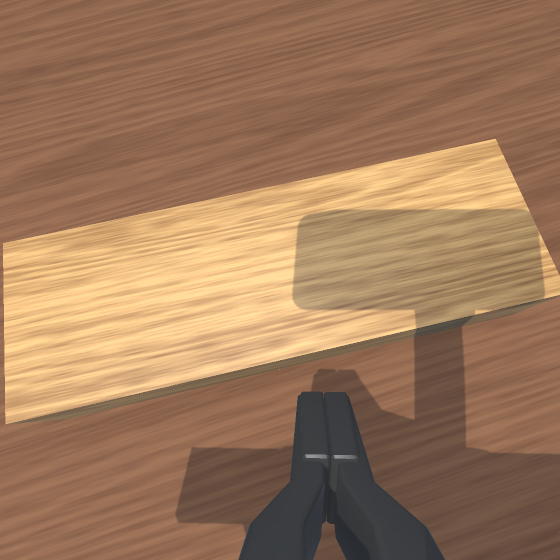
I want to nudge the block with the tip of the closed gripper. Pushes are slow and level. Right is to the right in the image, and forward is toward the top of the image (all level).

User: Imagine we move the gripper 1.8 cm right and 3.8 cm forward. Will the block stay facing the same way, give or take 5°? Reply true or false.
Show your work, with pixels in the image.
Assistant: The push goes from (321, 423) to (377, 287).
In the image, it goes mostly up.
The center of mass is at (276, 281).
The push's line passes right of the center of mass.
Pushing up, right of the center of mass, turns it counterclockwise.
Answer: false

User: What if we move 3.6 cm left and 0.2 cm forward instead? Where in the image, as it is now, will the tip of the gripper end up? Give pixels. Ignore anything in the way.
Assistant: (190, 416)

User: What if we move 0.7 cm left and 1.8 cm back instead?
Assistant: (296, 498)
